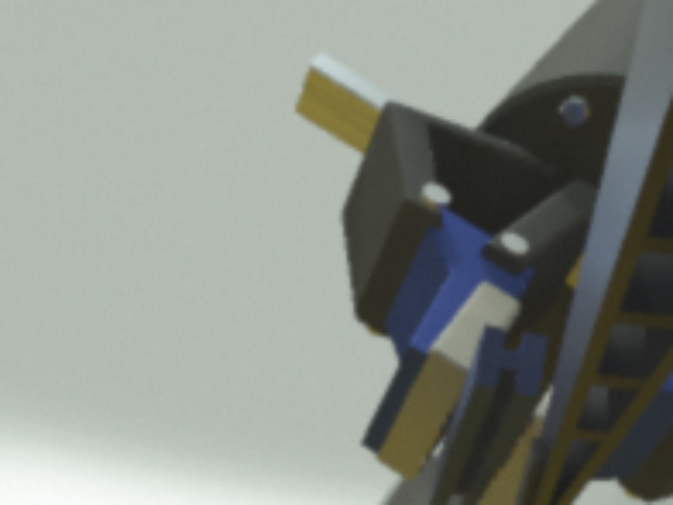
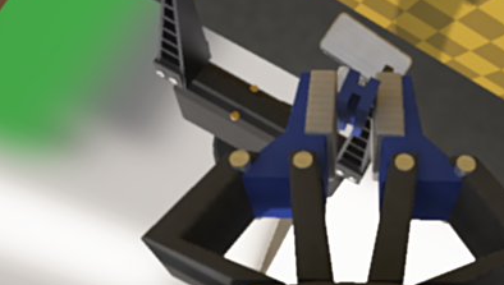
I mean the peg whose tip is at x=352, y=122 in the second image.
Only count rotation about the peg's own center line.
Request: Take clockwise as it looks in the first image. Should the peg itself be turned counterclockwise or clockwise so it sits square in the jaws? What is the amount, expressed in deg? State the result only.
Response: 21.6° clockwise

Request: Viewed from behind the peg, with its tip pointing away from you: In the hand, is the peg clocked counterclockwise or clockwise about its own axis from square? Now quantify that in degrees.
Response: 21.6° clockwise
